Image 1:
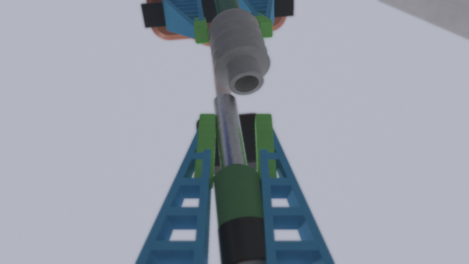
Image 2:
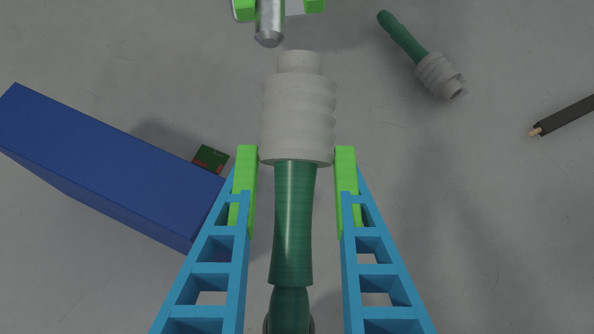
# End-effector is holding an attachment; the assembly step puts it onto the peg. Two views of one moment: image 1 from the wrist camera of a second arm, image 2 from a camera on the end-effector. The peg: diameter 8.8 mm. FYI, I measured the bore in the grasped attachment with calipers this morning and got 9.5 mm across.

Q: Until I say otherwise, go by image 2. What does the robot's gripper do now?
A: Swing the attachment's back end 2 degrees right and 5 degrees to the near side, pivoting on its leading end. Shift the attachment 9 mm left and 4 mm to the near side. Then push it straight on.

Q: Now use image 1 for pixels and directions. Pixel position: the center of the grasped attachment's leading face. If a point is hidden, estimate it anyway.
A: (246, 84)

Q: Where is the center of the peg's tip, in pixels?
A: (224, 98)

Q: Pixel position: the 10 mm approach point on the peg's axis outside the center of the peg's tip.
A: (221, 80)

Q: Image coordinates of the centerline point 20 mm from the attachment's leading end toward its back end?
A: (237, 47)

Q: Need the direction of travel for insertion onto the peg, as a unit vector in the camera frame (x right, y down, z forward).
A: [0.13, 0.79, -0.60]

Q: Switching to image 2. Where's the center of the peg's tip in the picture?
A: (269, 43)

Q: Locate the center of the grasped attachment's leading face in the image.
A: (300, 58)

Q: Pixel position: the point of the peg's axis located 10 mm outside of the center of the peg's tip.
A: (268, 75)

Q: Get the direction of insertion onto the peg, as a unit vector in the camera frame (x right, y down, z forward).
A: [0.00, -0.98, 0.21]

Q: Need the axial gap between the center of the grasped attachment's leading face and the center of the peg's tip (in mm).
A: 3

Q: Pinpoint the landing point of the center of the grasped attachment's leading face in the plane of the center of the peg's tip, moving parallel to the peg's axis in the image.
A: (300, 50)

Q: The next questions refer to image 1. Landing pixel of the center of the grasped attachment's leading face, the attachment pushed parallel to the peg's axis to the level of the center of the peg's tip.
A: (247, 88)

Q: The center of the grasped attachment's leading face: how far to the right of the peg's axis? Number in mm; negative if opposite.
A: 9

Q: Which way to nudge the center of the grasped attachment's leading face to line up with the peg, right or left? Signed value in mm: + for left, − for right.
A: 9
